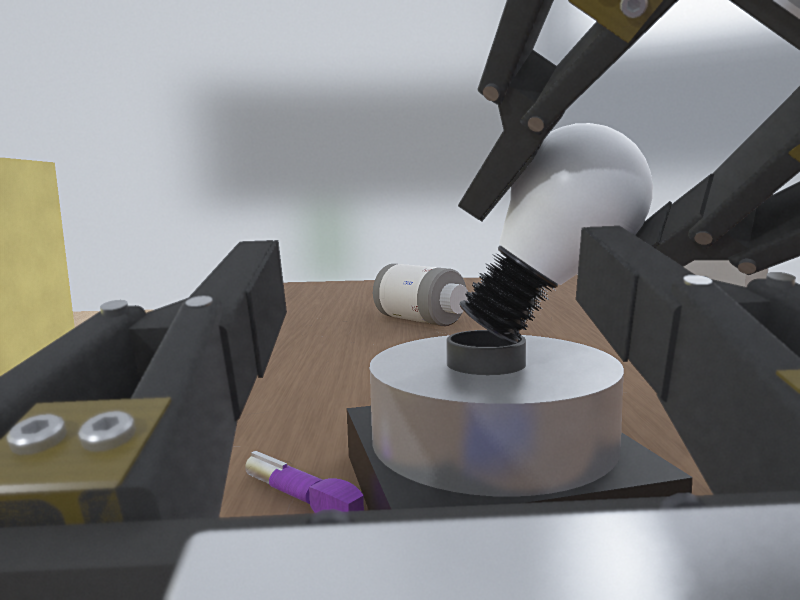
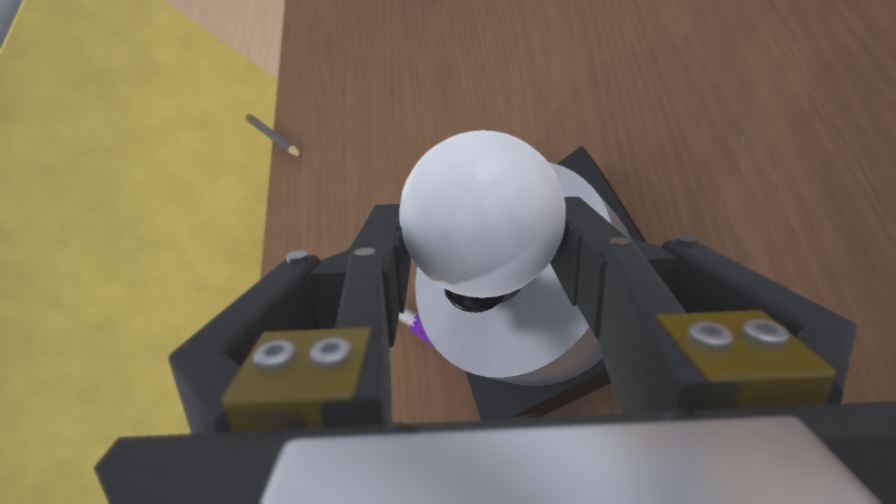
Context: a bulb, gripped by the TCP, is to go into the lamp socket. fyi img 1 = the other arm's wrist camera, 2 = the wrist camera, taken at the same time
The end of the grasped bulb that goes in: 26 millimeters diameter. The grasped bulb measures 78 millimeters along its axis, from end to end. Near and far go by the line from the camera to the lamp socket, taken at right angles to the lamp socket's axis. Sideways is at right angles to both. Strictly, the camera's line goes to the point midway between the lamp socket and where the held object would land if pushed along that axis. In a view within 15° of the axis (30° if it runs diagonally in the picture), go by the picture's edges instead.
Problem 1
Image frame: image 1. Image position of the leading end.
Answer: (487, 323)
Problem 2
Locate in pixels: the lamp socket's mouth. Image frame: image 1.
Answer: (485, 338)
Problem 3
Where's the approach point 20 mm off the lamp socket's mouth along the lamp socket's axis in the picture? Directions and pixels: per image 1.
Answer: (485, 286)
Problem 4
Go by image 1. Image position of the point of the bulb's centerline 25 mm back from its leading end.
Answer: (527, 266)
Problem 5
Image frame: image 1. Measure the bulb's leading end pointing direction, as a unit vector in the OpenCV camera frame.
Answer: [-0.55, 0.82, 0.19]
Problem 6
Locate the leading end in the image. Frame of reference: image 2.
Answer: (475, 282)
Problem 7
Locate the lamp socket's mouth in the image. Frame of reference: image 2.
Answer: (484, 262)
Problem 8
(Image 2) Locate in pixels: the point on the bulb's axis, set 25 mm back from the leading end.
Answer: (477, 256)
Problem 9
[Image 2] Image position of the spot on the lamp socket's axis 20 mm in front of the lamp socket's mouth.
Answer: (457, 247)
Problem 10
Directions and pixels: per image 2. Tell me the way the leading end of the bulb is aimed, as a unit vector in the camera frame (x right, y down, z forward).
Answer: [0.01, 0.40, 0.92]
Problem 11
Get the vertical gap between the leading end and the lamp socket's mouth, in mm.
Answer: 8 mm
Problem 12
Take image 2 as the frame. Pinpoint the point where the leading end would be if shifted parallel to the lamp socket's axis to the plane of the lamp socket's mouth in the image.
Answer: (486, 287)
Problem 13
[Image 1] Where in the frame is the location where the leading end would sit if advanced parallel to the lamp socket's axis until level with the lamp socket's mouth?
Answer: (487, 345)
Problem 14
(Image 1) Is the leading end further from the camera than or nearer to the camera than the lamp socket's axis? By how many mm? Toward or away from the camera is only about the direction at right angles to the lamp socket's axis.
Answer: Nearer, 11 mm
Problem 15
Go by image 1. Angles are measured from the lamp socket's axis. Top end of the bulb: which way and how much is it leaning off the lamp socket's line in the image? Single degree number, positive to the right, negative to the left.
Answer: 35°
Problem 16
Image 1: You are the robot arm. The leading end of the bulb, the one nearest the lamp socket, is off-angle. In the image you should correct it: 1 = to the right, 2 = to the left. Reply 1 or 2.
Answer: 1
